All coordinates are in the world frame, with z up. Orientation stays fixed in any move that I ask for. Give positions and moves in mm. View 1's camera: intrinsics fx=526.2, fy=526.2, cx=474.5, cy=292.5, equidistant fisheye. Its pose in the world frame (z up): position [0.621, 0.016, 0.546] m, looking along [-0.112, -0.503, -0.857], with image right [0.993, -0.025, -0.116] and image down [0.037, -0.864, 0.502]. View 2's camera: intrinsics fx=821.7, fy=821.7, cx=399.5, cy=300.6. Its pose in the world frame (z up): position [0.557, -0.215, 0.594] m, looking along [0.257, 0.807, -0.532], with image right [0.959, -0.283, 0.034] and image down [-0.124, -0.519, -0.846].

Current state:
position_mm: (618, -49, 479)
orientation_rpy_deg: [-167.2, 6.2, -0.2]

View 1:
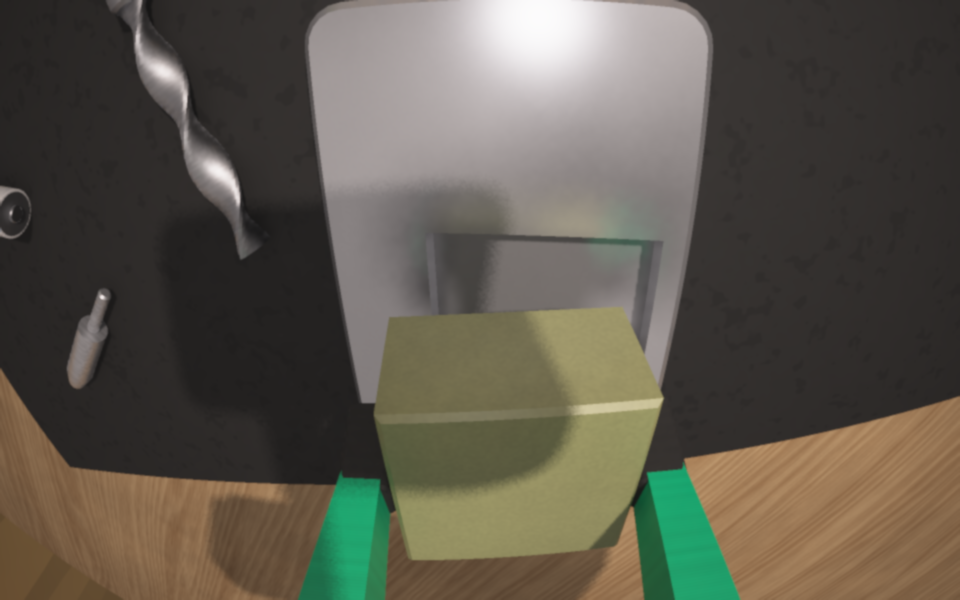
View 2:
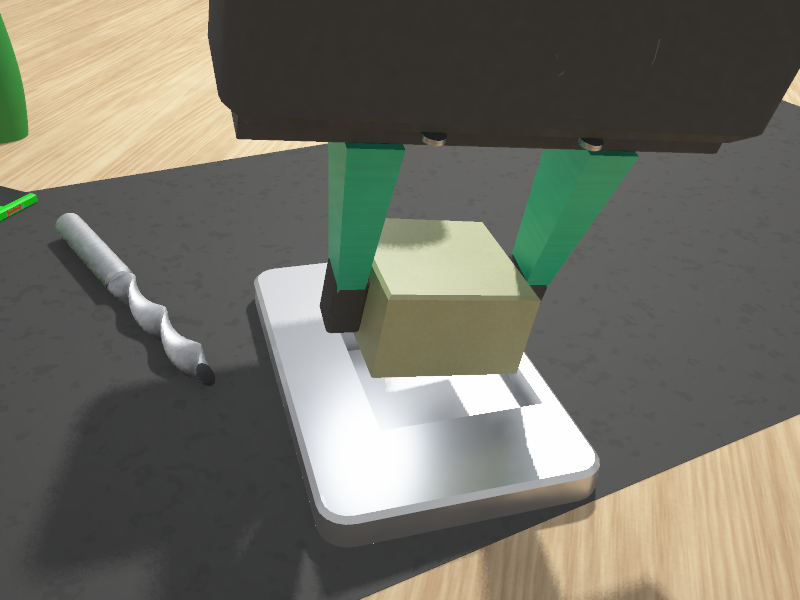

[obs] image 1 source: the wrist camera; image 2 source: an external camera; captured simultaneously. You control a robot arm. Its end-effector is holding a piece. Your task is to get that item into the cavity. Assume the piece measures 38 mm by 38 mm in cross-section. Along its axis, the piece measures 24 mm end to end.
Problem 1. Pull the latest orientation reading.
[-167.2, 6.2, -0.2]
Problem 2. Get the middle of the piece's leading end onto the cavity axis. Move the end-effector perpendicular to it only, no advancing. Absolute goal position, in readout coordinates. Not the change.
(624, -46, 479)
